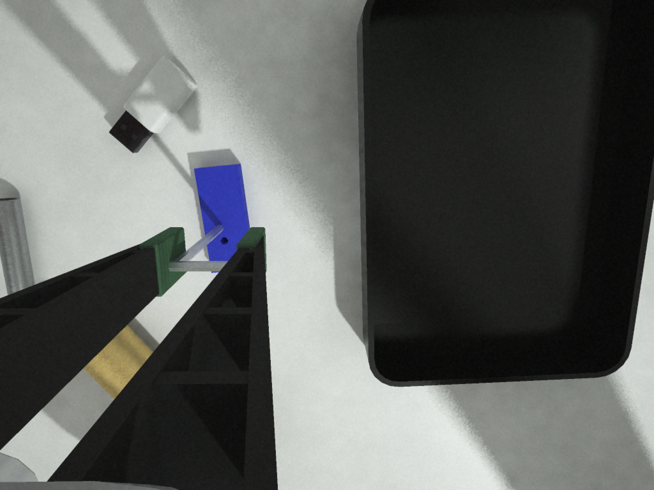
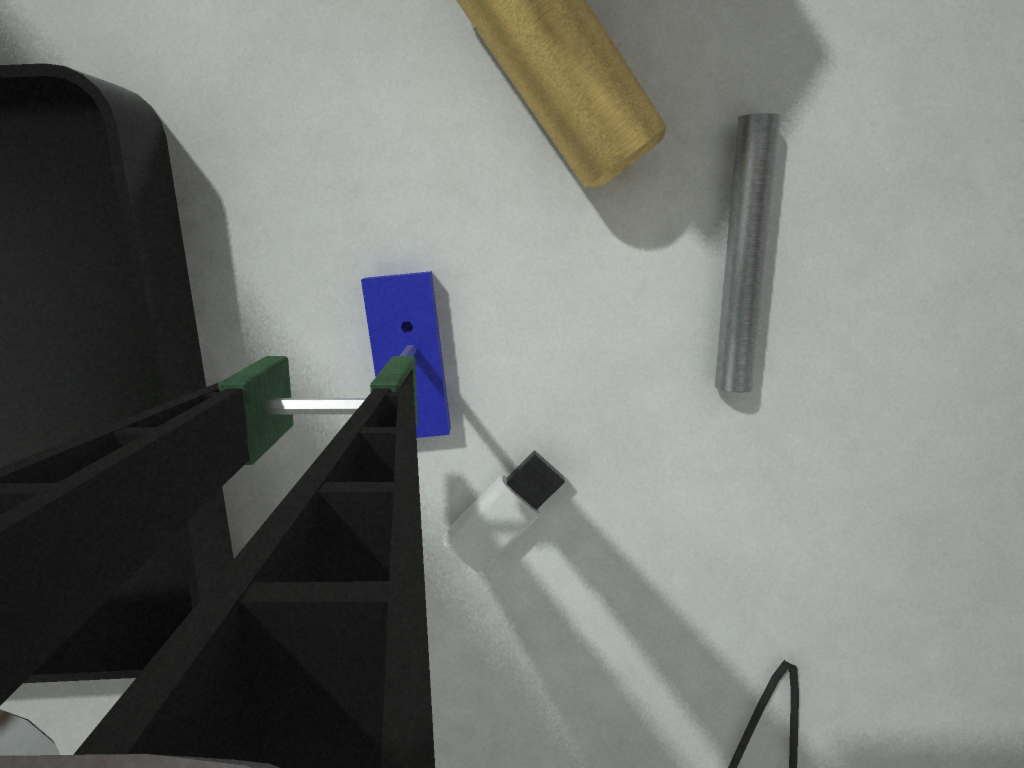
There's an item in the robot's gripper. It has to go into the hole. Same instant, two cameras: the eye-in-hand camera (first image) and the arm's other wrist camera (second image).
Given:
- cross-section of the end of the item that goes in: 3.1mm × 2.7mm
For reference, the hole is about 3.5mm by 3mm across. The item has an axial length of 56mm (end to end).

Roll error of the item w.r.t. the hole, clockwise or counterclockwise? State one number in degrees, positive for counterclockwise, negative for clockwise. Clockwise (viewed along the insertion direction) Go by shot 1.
-6
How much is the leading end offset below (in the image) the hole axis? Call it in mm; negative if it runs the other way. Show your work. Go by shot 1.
Leading end at x=220, y=228, hole at x=224, y=240
Gap along the axis ≈ 1.5 mm
Pushed straight in, it lands at x=221, y=227
Its miss has a component of 13.4 px up in the image
Scale that way ≈ 2.32 px/mm
Offset = 13.4 / 2.32 = 5.8 mm
Answer: -5.8
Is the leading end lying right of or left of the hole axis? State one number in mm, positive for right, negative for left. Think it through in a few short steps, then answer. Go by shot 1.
Leading end at x=220, y=228, hole at x=224, y=240
Gap along the axis ≈ 1.5 mm
Pushed straight in, it lands at x=221, y=227
Its miss has a component of 2.5 px left
Scale that way ≈ 2.38 px/mm
Offset = 2.5 / 2.38 = 1.1 mm
Answer: -1.1
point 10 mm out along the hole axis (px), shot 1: x=218, y=246
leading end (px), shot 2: x=410, y=349
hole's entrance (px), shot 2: x=406, y=327
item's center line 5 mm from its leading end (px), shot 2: x=408, y=353
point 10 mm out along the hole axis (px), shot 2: x=401, y=333
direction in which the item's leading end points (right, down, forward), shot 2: [-0.02, -0.24, 0.97]
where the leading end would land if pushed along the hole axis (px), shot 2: x=411, y=348
